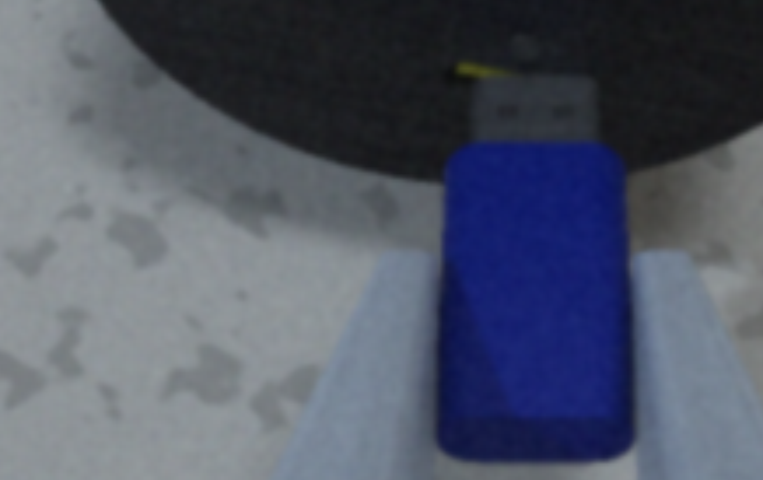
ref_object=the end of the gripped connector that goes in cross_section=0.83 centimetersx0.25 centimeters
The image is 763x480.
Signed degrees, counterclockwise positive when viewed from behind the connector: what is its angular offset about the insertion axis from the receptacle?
+16.7
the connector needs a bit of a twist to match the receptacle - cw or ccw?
cw
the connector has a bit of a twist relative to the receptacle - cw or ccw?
ccw
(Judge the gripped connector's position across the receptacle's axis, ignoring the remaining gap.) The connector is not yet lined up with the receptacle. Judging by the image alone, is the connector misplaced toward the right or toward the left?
Toward the right
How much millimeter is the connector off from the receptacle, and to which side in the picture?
2 mm to the right
